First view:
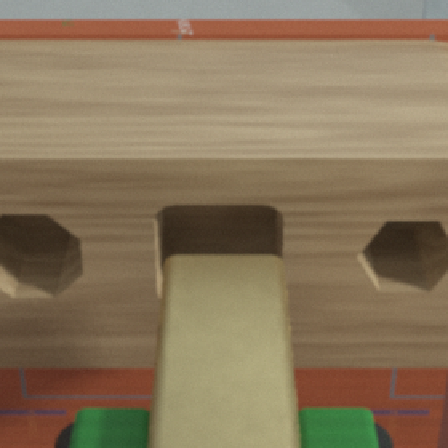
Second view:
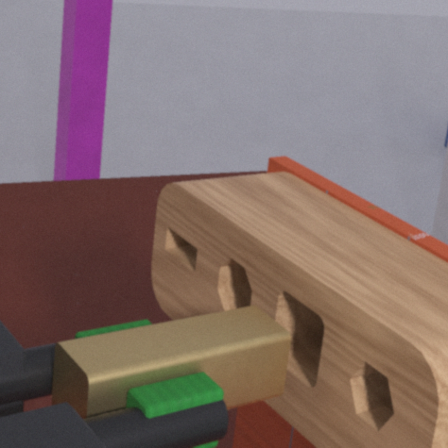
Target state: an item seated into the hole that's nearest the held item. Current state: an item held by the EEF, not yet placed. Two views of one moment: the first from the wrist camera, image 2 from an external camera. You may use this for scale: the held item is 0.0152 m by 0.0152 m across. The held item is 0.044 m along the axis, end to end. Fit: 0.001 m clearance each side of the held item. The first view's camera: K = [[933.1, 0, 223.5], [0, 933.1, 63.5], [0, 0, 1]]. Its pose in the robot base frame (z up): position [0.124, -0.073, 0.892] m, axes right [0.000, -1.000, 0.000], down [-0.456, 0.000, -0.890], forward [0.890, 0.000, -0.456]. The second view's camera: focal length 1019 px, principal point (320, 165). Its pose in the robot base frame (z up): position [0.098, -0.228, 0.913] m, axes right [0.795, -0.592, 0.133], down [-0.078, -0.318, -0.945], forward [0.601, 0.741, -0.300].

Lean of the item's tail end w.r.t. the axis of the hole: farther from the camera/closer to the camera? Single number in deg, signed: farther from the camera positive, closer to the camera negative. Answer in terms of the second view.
0

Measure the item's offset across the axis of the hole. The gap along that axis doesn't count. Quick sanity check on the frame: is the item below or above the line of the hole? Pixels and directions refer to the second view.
Below

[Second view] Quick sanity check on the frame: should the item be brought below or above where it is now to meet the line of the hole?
Above

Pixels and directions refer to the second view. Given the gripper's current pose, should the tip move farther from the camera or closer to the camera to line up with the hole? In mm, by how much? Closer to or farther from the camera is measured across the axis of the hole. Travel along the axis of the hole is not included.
0.1 mm farther

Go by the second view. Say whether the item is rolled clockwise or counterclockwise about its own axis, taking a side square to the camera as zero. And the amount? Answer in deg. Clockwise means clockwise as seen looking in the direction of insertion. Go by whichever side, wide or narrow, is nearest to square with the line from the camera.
34 degrees clockwise

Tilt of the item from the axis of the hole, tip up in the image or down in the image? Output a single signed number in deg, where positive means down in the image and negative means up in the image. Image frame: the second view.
0

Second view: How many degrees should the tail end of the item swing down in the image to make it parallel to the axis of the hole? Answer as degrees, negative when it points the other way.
0
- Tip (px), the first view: (223, 302)
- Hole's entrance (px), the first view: (219, 257)
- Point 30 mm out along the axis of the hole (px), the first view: (217, 436)
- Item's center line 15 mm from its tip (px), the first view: (223, 392)
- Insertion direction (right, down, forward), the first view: [0.00, -0.46, 0.89]
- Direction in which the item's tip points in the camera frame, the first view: [0.00, -0.45, 0.89]
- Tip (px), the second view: (267, 350)
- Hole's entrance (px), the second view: (297, 338)
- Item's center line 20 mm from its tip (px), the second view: (184, 368)
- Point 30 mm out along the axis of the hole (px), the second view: (175, 365)
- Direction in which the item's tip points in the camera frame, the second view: [0.79, -0.08, 0.60]
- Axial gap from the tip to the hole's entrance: 8.3 mm
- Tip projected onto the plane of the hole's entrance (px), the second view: (298, 342)
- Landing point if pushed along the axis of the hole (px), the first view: (223, 261)

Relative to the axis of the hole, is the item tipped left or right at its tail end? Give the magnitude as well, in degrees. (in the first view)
0 degrees
